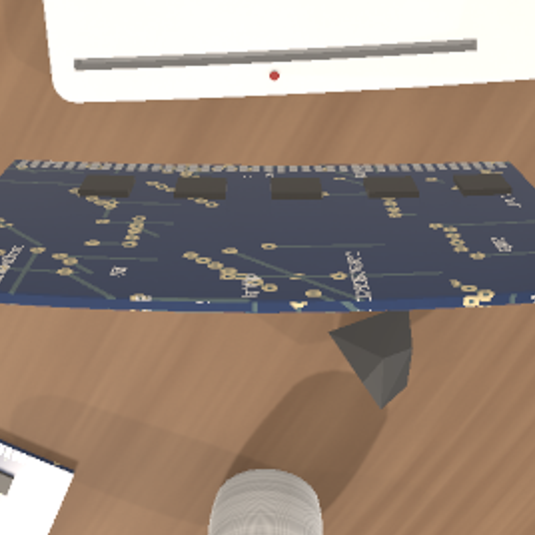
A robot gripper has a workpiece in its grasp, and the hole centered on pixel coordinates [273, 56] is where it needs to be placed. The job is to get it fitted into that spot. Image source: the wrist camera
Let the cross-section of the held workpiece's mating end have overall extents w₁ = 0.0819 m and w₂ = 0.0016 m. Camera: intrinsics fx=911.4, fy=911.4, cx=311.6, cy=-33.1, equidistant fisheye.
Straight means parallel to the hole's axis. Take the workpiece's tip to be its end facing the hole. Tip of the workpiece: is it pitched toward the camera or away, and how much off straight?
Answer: Away, 5°
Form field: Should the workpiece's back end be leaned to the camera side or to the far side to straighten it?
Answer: The back end should be leaned 5° to the far side.
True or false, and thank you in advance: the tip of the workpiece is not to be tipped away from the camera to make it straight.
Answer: True
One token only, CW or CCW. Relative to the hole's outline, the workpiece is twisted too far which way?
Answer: CW
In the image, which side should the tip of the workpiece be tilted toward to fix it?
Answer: Right
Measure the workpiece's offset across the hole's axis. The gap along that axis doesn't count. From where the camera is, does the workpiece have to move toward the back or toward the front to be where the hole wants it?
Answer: front
